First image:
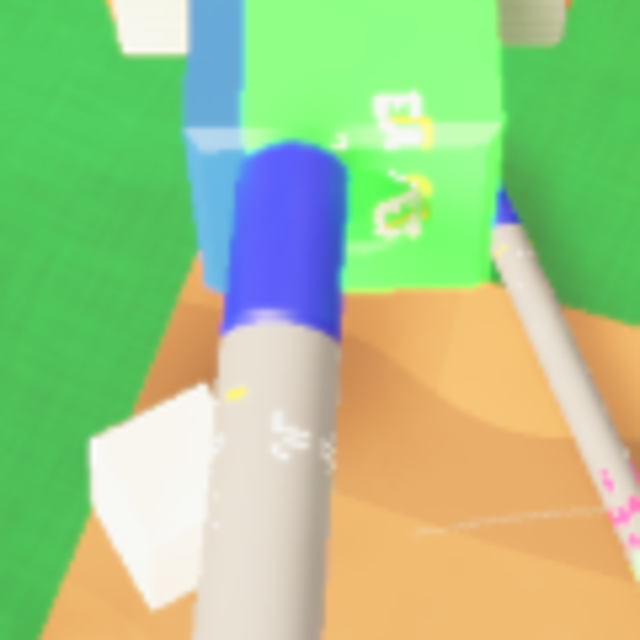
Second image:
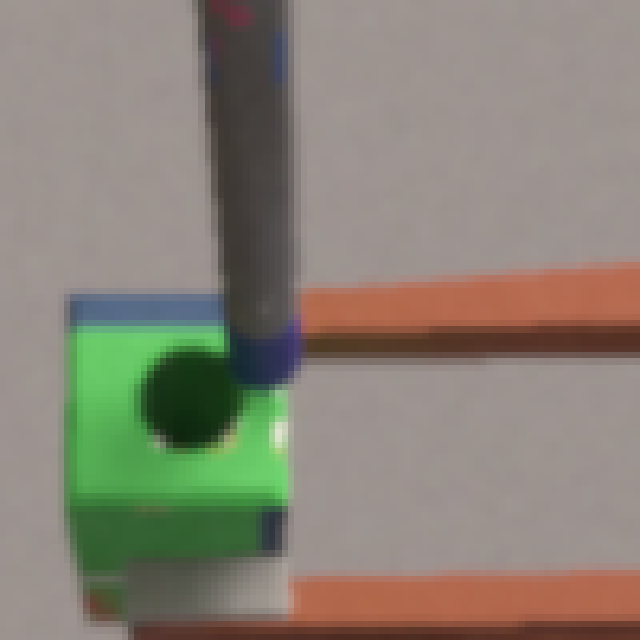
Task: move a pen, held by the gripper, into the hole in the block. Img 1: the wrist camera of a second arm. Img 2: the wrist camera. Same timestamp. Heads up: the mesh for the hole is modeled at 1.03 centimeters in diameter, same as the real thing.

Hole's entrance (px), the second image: (188, 397)
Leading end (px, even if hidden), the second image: (264, 359)
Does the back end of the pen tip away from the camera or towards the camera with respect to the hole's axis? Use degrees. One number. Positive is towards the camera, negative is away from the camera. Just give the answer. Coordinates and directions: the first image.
-2
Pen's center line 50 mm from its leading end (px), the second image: (251, 120)
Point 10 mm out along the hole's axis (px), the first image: (353, 342)
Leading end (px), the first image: (294, 160)
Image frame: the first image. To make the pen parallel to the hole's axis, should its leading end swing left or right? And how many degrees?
Left, 4°
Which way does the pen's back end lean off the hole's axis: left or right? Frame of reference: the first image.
Left
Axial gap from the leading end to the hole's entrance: 0.4 mm
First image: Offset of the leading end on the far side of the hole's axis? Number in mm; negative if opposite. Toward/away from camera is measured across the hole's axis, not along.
-7.5
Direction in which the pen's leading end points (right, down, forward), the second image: [0.04, 0.61, 0.79]
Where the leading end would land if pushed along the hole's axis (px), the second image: (264, 360)
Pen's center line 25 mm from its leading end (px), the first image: (267, 521)
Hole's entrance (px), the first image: (350, 213)
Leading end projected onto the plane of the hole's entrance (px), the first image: (294, 156)
